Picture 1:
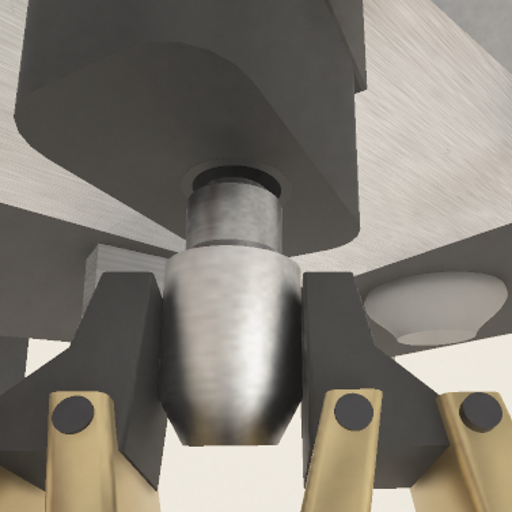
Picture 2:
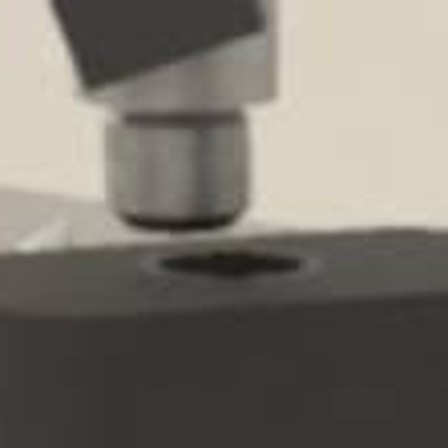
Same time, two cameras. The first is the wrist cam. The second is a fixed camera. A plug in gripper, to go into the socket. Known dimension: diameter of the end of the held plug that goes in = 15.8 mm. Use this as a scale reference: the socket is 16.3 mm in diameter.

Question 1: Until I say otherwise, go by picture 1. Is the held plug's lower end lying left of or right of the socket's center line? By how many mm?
0.3 mm left
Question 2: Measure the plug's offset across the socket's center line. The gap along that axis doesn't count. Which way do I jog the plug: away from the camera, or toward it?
away
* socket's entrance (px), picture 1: [237, 190]
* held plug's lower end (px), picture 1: [235, 194]
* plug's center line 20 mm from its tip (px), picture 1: [233, 307]
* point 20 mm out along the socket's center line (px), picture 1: [235, 294]
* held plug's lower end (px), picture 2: [179, 226]
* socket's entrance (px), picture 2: [231, 264]
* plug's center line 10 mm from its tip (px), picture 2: [177, 133]
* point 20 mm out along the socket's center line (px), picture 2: [227, 78]
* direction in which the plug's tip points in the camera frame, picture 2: [-0.02, 0.93, 0.36]
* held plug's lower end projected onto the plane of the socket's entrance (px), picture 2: [180, 263]
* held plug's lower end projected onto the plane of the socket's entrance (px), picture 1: [235, 173]
